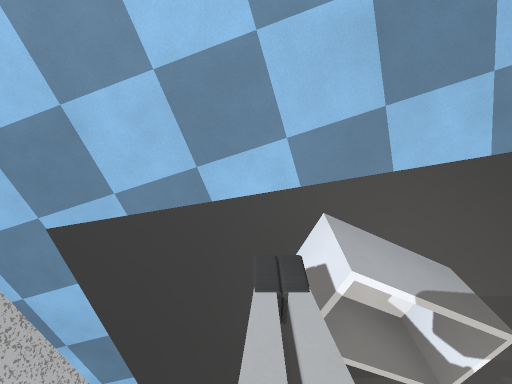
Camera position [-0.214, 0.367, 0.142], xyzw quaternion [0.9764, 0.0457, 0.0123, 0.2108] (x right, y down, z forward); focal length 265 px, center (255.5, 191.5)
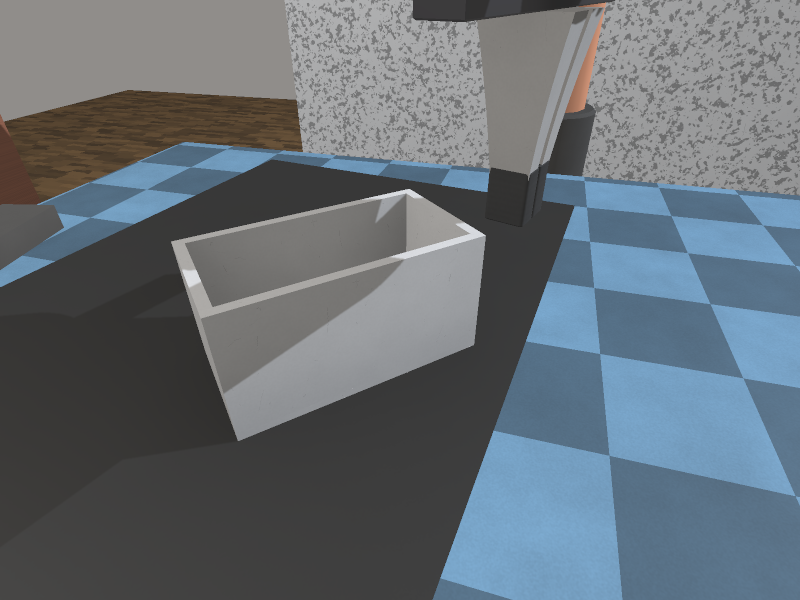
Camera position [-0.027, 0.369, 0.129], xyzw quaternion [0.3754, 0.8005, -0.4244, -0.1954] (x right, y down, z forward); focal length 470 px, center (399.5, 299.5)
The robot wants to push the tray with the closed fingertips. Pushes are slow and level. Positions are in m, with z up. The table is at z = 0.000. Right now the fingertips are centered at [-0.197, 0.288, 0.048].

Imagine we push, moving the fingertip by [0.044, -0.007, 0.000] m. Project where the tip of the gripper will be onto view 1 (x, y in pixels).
[367, 288]

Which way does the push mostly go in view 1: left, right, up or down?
right

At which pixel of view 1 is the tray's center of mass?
[379, 296]

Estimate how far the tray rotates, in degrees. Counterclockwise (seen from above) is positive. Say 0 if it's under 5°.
-12
